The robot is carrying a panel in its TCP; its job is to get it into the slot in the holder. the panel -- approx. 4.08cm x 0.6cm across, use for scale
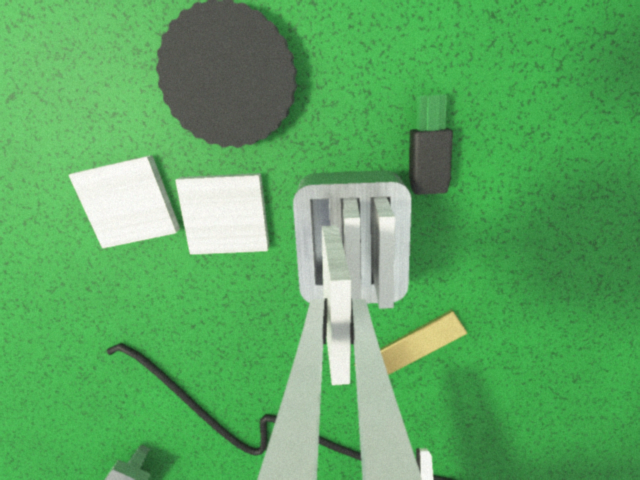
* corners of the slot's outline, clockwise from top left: (310, 199), (328, 199), (332, 285), (315, 285)
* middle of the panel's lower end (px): (330, 271)
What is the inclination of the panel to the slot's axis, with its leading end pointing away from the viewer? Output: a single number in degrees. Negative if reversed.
-3.7
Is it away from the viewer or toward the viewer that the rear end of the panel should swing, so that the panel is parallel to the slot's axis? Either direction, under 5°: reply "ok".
ok
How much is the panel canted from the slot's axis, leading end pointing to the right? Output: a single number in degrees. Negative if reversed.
-5.7
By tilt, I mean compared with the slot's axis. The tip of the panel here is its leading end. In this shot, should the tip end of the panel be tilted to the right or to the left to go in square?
It should be tilted to the right.
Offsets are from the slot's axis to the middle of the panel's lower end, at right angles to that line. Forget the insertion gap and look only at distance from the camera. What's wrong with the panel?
Too far from the camera.
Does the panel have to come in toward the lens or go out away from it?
in
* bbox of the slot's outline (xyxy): [310, 199, 332, 285]
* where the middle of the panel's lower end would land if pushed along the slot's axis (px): (331, 247)
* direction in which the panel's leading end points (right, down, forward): [-0.08, -0.42, 0.90]
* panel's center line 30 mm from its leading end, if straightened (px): (329, 312)
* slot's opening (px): (321, 244)
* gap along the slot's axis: 25 mm
